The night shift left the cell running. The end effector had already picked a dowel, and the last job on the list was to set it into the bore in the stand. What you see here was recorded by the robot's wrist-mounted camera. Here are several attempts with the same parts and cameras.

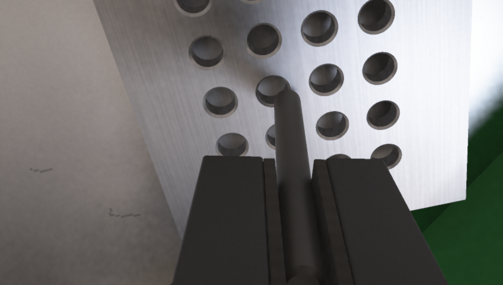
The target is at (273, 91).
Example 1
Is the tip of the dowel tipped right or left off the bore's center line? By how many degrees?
Right, 5 degrees
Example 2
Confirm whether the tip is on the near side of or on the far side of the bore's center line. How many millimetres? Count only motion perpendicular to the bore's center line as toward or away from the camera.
Far side, 2.6 mm
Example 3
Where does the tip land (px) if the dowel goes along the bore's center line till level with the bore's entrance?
(286, 99)
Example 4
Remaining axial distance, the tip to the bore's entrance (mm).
0.3 mm

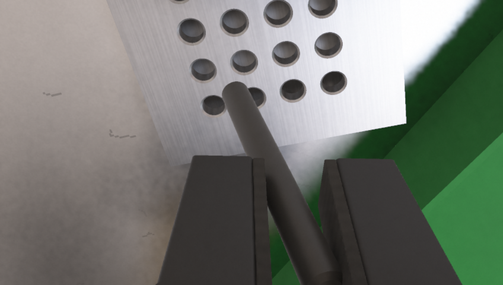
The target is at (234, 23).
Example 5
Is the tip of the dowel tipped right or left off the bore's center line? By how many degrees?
Left, 13 degrees
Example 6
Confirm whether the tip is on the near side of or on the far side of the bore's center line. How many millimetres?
Far side, 2.5 mm
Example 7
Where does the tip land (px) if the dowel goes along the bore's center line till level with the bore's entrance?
(235, 32)
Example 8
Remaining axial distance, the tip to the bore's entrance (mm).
30.1 mm

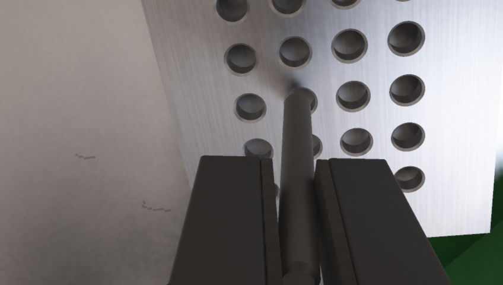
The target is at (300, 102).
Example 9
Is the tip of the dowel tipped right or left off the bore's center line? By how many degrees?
0 degrees
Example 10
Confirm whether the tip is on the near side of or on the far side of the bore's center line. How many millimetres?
Near side, 1.3 mm
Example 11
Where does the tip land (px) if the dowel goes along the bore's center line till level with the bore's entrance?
(297, 97)
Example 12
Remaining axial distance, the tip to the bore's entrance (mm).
3.2 mm

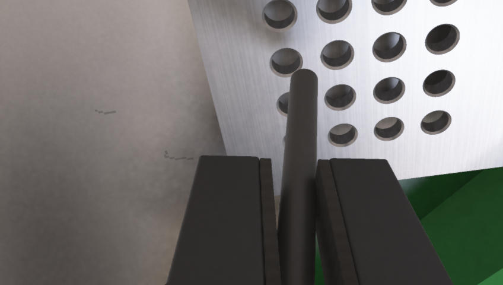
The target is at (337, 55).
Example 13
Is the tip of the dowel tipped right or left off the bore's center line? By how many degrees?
Right, 7 degrees
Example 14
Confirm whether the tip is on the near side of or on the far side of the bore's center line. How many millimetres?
Near side, 2.2 mm
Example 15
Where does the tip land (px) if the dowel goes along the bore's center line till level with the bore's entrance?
(300, 55)
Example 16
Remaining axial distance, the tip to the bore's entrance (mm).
9.2 mm

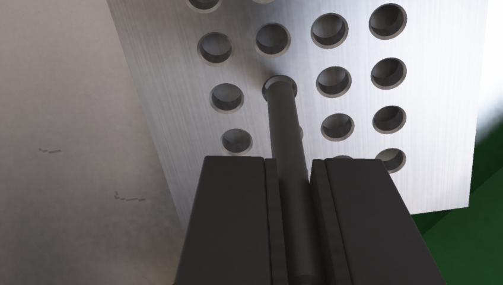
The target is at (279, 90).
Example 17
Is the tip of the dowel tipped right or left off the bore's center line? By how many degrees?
0 degrees
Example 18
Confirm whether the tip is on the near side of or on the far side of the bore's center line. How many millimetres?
0.0 mm
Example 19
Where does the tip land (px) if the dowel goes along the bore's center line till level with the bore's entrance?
(279, 90)
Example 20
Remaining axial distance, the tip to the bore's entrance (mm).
0.1 mm

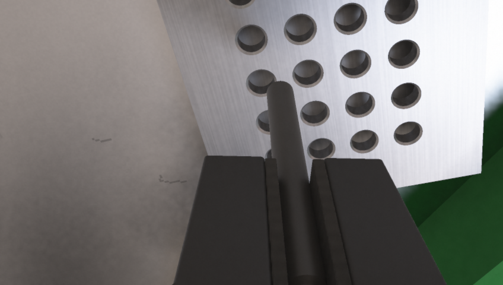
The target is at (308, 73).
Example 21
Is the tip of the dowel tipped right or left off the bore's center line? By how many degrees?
0 degrees
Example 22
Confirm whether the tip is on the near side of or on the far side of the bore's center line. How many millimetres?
Near side, 5.1 mm
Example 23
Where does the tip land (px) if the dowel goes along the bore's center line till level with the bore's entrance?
(275, 59)
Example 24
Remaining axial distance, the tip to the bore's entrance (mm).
14.7 mm

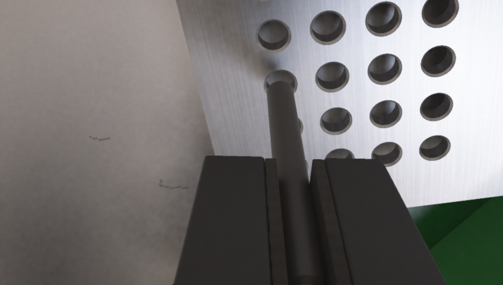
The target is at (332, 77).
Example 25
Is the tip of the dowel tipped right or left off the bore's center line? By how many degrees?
Left, 1 degree
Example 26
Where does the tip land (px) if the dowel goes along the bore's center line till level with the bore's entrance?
(278, 79)
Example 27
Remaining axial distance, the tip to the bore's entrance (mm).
5.2 mm

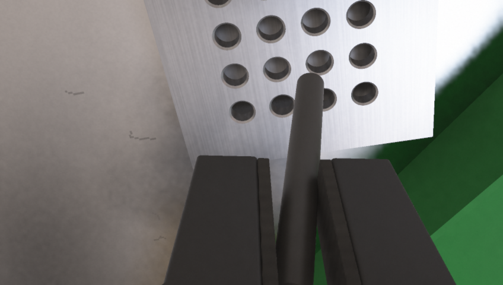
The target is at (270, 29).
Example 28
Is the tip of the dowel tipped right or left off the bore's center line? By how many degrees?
Right, 10 degrees
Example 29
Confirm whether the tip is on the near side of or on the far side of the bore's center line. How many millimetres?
Far side, 1.4 mm
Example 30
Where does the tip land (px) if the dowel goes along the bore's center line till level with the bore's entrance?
(298, 29)
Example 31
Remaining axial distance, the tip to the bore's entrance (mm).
27.7 mm
